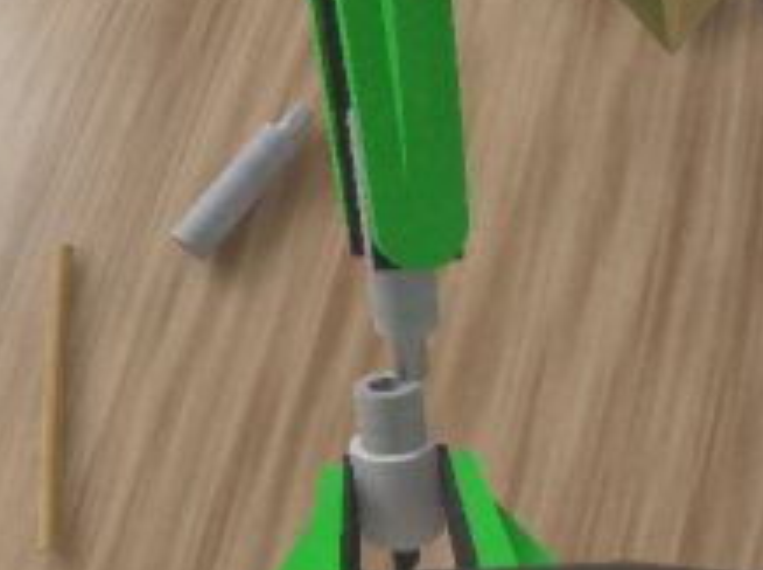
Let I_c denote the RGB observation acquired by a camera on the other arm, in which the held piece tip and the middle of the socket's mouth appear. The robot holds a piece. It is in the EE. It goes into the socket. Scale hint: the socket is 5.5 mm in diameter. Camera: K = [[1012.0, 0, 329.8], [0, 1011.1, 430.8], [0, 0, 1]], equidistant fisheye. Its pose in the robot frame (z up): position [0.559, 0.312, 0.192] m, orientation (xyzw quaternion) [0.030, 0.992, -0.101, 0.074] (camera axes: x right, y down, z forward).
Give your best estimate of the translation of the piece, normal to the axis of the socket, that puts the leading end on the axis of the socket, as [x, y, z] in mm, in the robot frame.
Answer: [3.6, 1.1, 1.5]

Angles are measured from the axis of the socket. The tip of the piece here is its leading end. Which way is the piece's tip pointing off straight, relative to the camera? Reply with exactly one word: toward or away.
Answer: away

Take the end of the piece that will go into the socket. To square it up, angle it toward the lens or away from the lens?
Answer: Toward the lens

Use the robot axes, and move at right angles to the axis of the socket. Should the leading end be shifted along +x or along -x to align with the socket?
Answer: +x

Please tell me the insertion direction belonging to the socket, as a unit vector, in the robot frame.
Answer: [0.00, 0.80, -0.60]

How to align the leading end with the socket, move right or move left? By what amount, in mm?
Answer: 4 mm left

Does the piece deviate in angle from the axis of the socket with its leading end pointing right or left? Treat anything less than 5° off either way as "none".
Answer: none

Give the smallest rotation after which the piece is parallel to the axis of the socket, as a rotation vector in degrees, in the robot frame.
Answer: [10, 0, 1]

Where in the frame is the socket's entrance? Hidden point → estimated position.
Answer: (387, 383)

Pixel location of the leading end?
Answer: (412, 372)

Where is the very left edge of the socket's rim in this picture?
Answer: (367, 385)

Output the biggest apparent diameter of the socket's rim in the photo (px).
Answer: 38

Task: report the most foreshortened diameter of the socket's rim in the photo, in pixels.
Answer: 15

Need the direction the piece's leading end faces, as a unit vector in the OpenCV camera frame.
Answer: [0.13, 0.81, 0.58]

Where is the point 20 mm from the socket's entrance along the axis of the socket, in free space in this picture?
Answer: (371, 247)

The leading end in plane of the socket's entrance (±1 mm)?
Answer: yes

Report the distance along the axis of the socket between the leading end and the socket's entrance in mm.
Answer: 1 mm

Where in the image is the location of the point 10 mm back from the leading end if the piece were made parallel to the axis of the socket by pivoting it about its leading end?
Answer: (405, 306)

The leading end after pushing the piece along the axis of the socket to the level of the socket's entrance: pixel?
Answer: (412, 376)

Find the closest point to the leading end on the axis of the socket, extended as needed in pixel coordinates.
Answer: (386, 379)

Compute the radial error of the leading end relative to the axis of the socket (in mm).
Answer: 4
